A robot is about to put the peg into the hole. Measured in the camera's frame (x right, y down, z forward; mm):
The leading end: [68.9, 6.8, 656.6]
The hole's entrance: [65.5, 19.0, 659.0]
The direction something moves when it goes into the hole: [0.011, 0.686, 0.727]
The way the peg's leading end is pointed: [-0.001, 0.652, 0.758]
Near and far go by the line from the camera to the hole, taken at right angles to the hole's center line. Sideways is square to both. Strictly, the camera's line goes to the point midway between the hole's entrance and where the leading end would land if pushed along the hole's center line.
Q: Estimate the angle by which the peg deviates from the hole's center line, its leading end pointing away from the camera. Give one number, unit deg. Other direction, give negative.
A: 2.5
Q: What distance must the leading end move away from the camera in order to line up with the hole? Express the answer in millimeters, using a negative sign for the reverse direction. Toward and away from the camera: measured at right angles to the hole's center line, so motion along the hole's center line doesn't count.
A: -7.6
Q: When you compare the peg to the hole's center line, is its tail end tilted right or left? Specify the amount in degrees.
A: 1.1° right
